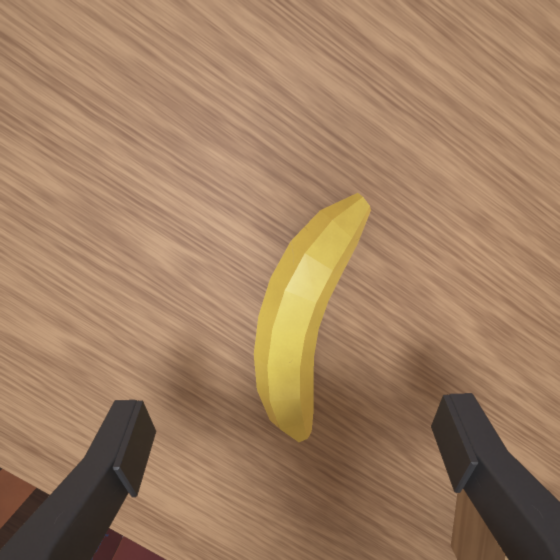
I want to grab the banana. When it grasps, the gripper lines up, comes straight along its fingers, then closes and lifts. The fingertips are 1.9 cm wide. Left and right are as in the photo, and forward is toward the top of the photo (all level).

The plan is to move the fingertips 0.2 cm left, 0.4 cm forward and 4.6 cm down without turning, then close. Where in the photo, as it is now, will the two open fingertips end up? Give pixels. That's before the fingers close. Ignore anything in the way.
[180, 352] and [391, 348]

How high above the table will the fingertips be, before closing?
0.9 cm

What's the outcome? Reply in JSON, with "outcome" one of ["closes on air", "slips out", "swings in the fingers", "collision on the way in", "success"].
{"outcome": "success"}
